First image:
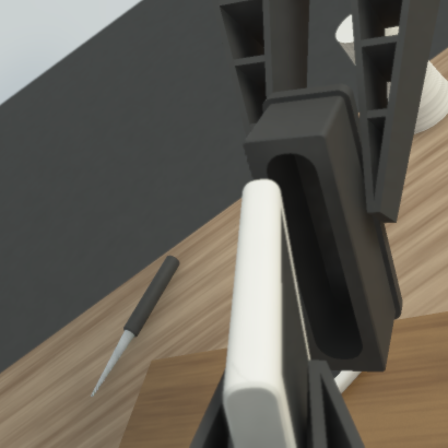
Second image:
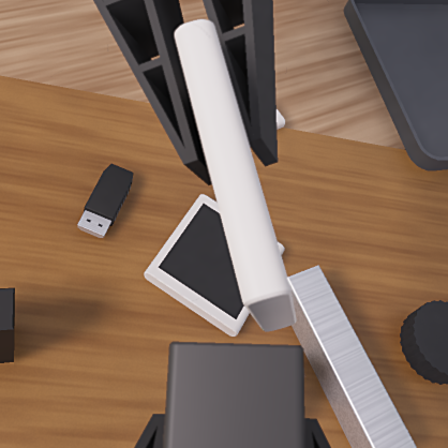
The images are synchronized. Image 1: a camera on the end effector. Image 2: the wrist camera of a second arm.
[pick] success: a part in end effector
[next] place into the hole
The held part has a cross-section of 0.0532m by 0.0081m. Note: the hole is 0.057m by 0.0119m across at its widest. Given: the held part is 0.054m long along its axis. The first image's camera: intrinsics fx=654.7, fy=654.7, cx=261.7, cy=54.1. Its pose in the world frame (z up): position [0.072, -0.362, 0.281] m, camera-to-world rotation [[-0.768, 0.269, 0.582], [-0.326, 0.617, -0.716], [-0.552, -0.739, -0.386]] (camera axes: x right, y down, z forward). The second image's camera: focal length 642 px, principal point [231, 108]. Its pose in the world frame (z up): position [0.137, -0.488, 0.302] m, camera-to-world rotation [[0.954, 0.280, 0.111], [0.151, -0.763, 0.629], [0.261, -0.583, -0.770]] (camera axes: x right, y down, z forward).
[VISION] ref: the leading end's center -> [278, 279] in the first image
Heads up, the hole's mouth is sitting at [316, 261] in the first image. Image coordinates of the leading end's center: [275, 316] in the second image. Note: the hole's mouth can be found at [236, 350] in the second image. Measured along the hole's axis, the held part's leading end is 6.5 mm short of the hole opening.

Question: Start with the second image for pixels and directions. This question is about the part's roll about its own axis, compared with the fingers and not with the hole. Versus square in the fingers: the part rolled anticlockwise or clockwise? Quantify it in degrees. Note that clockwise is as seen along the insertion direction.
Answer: Anticlockwise, 9°
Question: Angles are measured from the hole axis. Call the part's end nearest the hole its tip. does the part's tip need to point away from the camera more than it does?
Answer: yes
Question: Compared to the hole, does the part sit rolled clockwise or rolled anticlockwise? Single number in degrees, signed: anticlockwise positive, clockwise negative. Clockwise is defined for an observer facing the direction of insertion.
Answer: -6
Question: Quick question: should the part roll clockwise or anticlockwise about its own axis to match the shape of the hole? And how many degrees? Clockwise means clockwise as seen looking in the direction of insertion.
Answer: Anticlockwise, 6°
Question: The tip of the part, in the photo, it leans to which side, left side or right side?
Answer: right
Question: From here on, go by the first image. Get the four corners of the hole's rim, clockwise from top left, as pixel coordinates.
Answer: [261, 156], [311, 151], [366, 359], [319, 358]
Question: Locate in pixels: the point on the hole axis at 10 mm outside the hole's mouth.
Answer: [305, 290]
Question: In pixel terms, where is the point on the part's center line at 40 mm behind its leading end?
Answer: [278, 435]
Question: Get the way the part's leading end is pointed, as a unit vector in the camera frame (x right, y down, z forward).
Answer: [0.02, -0.34, 0.94]
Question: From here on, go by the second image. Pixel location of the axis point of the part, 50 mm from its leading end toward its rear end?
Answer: [214, 96]
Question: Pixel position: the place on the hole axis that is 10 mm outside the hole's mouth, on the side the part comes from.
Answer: [237, 297]
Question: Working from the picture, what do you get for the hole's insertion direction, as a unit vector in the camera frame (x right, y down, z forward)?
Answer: [-0.03, 0.92, -0.38]
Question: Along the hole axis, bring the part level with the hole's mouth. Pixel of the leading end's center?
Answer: [275, 351]
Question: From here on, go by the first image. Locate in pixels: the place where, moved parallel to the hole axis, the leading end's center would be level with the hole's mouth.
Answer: [285, 261]
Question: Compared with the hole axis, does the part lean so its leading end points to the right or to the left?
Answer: Left
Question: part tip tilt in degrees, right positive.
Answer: -15
